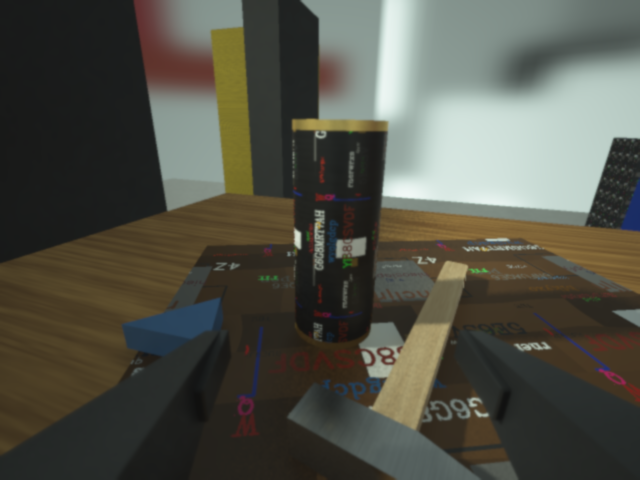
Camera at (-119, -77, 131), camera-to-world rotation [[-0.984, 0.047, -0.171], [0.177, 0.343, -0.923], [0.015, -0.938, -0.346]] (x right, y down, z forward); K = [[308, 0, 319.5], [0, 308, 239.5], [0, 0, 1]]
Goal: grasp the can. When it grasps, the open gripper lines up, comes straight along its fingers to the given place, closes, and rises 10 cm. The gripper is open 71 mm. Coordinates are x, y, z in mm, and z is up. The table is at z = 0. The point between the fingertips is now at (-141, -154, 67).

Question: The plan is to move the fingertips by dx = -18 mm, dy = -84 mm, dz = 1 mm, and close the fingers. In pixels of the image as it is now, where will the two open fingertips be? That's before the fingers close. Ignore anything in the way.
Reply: (275, 242) and (398, 243)

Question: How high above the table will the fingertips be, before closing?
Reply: 68 mm

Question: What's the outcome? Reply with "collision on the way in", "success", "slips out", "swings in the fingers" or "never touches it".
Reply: slips out
